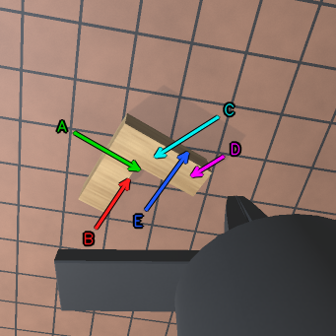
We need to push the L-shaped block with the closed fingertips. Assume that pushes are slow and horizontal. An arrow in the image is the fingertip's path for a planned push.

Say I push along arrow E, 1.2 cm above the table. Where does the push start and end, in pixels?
From (146, 209) to (187, 153)

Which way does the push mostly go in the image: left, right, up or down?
up

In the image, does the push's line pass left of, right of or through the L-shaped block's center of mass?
Right of it

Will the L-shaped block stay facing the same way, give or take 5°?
No
